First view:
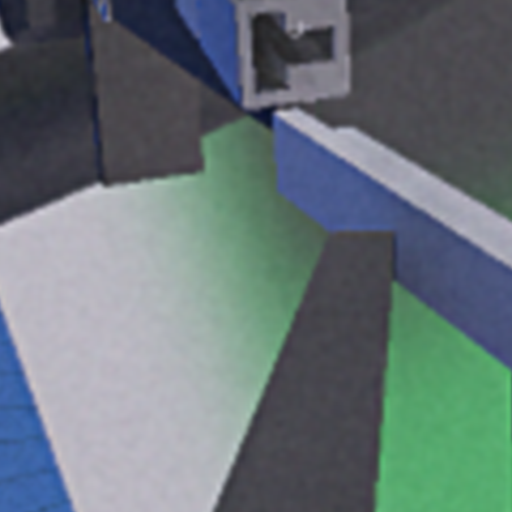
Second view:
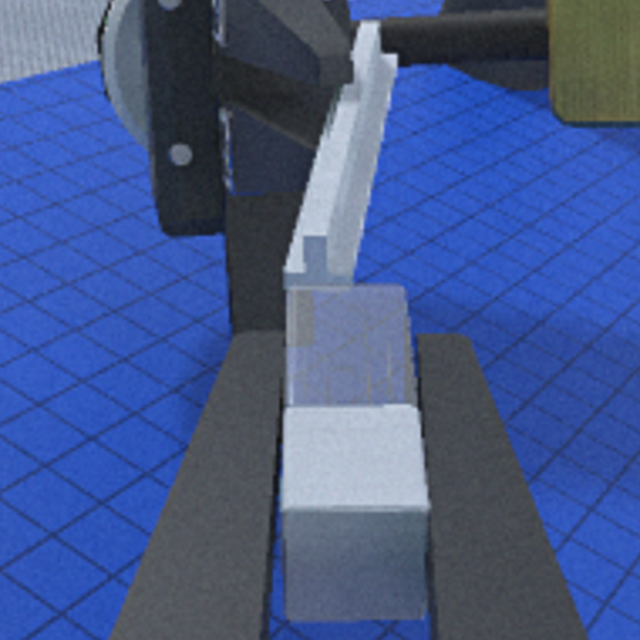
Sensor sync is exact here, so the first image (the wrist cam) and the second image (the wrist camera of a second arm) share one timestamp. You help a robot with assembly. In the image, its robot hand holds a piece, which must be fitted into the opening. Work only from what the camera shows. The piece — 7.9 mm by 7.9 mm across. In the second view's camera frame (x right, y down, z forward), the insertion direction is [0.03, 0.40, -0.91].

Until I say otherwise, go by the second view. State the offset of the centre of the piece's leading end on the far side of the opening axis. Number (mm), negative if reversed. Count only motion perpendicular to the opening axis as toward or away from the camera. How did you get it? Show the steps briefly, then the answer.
The second view: tip at (315,263), opening at (346,333)
The first view: tip at (314,146), opening at (293,49)
Let g be the gap along the axis, d the offset away from the second view's camera, and s the offset to the right in the second view
s ≈ -3.3 mm
In the second view it looks 8.4 mm out along the axis: 0.55 g - 0.83 d - 0.02 s = 8.4
In the first view it looks -4.3 mm across the axis (right is positive): -0.83 d + 0.55 s = -4.3
Solving: g = 19.7 mm, d = 3.0 mm
Answer: 3.0

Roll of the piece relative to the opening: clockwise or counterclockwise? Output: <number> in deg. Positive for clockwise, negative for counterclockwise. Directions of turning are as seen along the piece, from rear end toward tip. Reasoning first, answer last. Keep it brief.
Across its tip, its midline runs from (283,262) to (348,264)
Matched to the opening, that would run from (283,261) to (348,265)
So it's rolled about 2° clockwise
Answer: 2

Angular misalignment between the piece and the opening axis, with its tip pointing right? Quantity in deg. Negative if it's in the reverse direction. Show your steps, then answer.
Tip at (315,263)
50 mm back along its center line: (364,71)
If it were straight, that would be at (314,92)
The difference has a component of 50.0 px right
At about 6.66 px/mm, that's 50.0 / 6.66 = 7.5 mm
Its rear end leans asin(7.5 / 50) = 9° that way, so its tip points left
Answer: -9

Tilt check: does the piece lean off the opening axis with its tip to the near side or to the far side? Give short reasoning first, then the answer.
Tip at (315,263)
50 mm back along its center line: (364,71)
If it were straight, that would be at (314,92)
The difference has a component of 21.3 px to the near side
At about 6.09 px/mm, that's 21.3 / 6.09 = 3.5 mm
Its rear end leans asin(3.5 / 50) = 4° that way, so its tip points to the far side
Answer: far side
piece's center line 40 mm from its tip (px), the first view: (472,251)
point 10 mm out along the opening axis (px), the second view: (344,284)
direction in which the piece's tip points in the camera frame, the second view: [-0.12, 0.47, -0.88]
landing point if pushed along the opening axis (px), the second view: (316,357)
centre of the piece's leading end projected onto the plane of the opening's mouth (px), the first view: (267,80)

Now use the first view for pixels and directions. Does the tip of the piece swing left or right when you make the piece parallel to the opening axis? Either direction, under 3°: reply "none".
right

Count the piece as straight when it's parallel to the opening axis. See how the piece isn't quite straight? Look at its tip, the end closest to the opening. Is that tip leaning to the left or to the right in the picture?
Left
